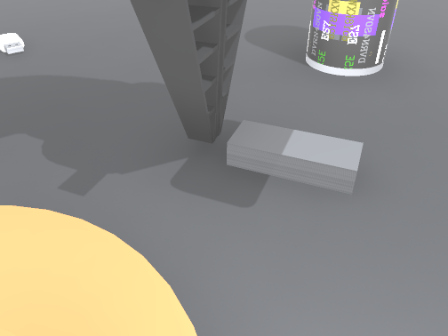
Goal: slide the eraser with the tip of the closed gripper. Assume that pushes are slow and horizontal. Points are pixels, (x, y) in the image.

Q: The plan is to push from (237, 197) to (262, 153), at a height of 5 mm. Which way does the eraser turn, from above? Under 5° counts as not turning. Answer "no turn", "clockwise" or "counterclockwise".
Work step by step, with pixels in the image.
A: In the image, it goes mostly up.
The center of mass is at (293, 154).
The push's line passes left of the center of mass.
Pushing up, left of the center of mass, turns it clockwise.
Answer: clockwise
